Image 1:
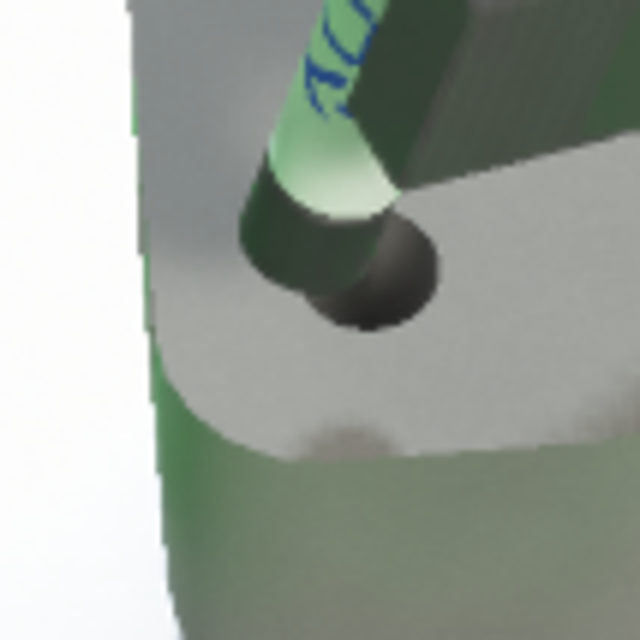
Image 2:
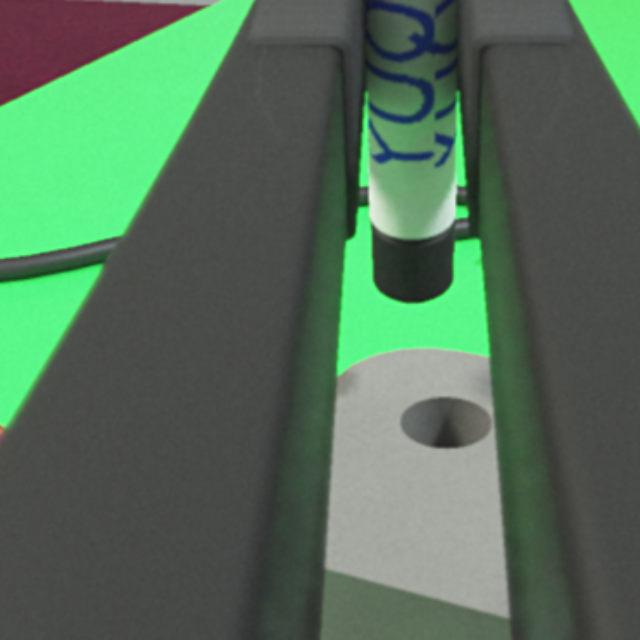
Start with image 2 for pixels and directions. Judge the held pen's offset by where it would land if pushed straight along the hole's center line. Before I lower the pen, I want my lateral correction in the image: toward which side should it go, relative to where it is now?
The right.
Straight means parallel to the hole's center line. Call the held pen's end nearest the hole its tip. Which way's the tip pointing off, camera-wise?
Away from the camera.
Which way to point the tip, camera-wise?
Toward the camera.
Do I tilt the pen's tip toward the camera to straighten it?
Yes.
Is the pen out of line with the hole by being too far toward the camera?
No
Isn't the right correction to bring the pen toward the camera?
Yes
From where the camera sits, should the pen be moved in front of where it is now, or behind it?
in front
